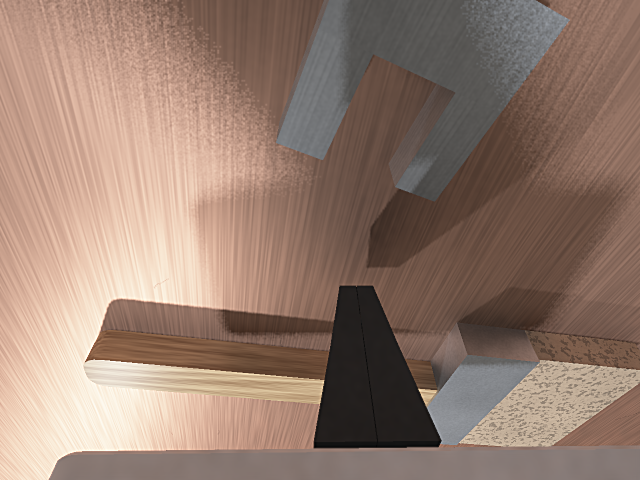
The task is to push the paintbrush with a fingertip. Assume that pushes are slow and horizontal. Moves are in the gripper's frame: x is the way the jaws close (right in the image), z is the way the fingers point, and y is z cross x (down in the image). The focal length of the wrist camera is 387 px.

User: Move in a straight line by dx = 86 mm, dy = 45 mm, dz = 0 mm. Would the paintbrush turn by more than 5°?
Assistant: Yes.
